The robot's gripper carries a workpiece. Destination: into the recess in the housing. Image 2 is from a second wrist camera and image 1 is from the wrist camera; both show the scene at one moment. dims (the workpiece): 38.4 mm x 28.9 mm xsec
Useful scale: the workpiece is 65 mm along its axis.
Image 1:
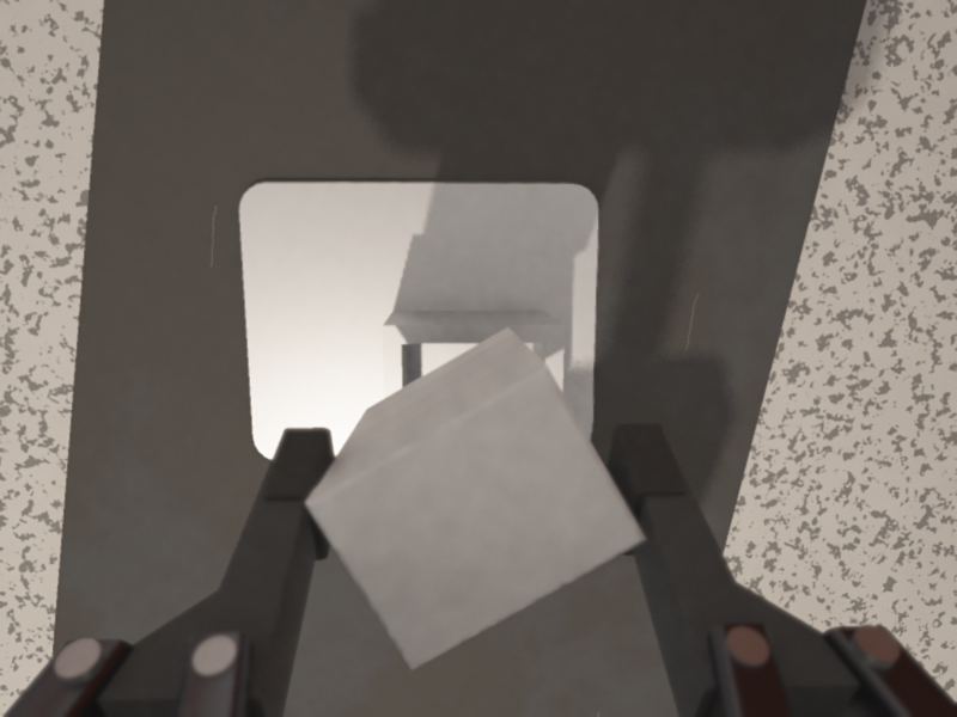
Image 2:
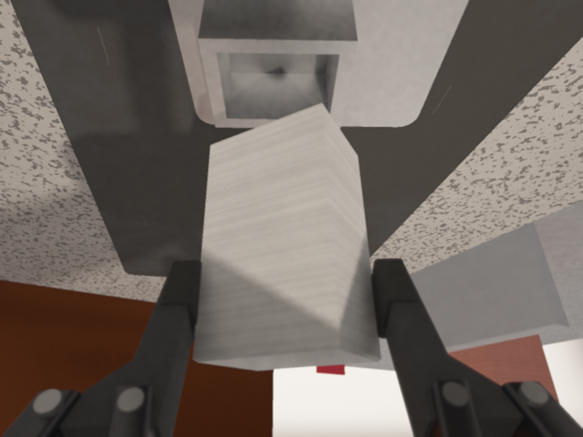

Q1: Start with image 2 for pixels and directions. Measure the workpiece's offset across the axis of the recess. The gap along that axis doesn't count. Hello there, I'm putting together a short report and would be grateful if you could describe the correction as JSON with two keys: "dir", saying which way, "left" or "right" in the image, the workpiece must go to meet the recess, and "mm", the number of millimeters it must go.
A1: {"dir": "left", "mm": 2.8}
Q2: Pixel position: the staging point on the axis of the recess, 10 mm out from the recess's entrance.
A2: [277, 110]
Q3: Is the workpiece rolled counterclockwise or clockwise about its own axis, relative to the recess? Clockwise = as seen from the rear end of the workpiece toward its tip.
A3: Counterclockwise
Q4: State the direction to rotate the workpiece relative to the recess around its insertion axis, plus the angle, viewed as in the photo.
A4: clockwise, 30°
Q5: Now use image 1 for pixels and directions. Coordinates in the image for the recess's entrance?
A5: [473, 396]
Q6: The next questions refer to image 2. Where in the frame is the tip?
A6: [286, 148]
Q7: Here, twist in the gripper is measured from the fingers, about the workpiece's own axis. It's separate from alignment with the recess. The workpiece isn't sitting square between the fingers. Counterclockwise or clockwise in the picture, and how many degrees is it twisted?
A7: Counterclockwise, 30°
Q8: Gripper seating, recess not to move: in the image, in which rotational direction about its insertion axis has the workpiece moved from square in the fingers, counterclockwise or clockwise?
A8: Counterclockwise
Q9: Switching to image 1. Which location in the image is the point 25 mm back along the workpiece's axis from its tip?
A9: [470, 447]
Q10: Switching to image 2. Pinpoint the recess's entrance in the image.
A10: [278, 89]
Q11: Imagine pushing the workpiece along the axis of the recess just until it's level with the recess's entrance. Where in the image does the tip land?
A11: [285, 91]
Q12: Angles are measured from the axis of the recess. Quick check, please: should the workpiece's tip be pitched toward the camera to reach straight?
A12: No
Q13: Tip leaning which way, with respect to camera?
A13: Toward the camera.
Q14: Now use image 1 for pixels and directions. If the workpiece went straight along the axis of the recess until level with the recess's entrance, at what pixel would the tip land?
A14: [463, 394]
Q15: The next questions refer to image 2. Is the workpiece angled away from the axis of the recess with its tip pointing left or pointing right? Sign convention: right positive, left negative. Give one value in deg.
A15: -1
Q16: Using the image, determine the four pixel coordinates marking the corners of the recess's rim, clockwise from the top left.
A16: [216, 52], [339, 54], [329, 120], [226, 118]
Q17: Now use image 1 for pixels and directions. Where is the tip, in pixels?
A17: [467, 419]
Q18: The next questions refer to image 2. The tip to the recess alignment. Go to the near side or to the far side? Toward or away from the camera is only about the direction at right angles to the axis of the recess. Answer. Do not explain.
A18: Near side
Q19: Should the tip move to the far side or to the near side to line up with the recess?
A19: Near side
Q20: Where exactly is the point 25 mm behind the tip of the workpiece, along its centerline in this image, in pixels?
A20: [287, 217]
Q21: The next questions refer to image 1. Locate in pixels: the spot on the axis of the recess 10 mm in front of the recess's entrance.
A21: [475, 405]
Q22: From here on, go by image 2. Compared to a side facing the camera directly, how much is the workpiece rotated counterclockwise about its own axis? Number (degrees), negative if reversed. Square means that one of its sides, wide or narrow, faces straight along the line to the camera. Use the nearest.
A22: 28
